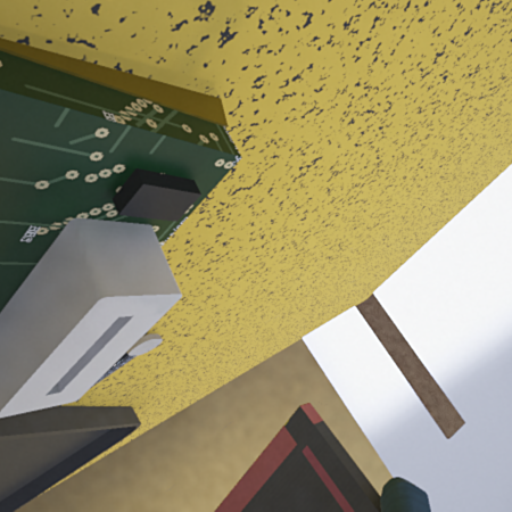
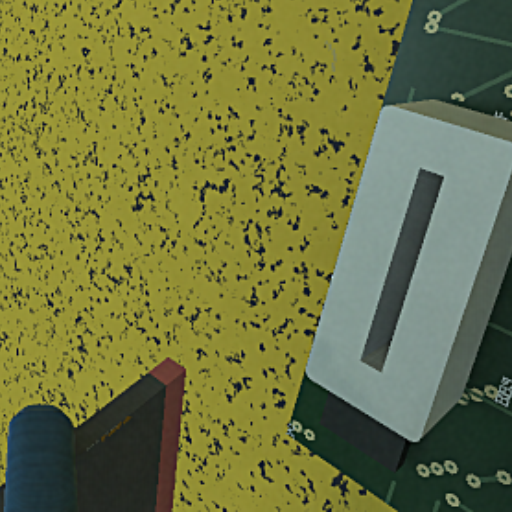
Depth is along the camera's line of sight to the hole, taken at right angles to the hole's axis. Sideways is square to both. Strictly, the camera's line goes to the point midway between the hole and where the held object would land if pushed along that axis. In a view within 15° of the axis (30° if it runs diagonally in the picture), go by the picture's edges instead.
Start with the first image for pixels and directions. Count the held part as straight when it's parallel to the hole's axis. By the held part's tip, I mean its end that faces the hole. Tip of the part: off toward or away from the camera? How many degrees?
Away, 11°
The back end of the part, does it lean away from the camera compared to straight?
No
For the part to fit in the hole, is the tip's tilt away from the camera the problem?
Yes
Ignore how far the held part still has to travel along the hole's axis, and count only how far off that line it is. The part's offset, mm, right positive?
16.6 mm
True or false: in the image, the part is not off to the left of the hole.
True
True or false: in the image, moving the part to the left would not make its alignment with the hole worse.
True
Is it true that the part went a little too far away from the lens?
No
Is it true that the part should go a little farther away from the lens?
Yes
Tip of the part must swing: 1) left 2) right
2
